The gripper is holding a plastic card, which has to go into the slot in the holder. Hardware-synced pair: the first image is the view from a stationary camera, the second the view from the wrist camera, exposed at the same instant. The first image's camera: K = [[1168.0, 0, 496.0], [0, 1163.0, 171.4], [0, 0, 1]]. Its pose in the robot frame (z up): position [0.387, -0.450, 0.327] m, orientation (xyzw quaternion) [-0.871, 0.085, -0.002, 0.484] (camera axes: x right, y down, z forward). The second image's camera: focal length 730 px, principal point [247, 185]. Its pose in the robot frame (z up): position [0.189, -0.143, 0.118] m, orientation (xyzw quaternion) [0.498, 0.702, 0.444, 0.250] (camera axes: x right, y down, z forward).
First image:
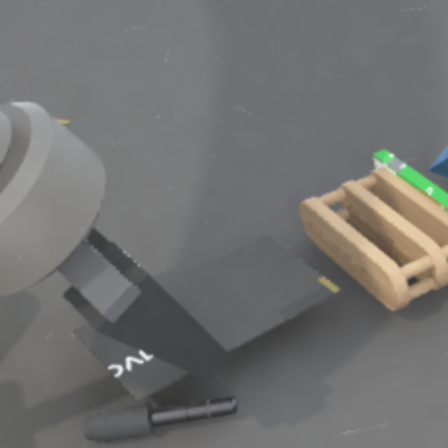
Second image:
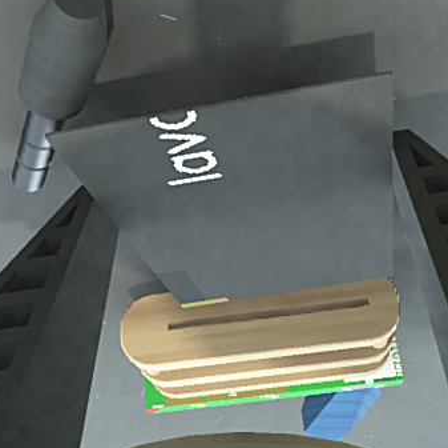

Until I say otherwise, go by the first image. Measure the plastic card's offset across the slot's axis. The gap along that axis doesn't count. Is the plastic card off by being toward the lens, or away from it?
Away from the lens, 4.9 mm.

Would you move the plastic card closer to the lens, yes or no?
Yes

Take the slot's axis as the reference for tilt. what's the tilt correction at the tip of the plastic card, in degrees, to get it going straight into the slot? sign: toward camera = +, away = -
+4°

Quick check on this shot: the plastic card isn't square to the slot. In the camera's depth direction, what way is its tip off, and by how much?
Away from the camera, 4°

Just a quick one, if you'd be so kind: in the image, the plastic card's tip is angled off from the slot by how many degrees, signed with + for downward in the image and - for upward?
-2°

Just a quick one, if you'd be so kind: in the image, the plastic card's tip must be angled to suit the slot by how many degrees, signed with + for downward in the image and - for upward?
+2°
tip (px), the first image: [302, 261]
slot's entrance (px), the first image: [342, 252]
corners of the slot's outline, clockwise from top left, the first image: [309, 221], [377, 280], [378, 285], [309, 225]
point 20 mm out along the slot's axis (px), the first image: [298, 272]
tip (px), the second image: [286, 290]
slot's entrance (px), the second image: [268, 314]
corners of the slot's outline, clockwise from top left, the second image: [168, 322], [367, 298], [369, 305], [168, 330]
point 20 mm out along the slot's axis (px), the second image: [262, 288]
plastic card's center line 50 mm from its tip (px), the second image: [253, 206]
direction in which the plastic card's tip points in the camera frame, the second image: [0.17, 0.45, 0.87]
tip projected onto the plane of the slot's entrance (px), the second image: [288, 310]
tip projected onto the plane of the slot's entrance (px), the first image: [335, 246]
